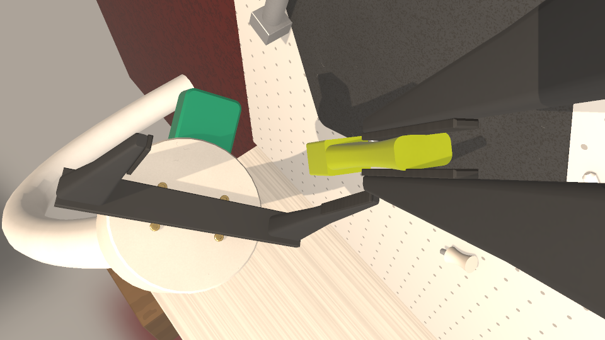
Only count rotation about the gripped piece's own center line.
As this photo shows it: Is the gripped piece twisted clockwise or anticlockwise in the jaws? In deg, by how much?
7 degrees anticlockwise
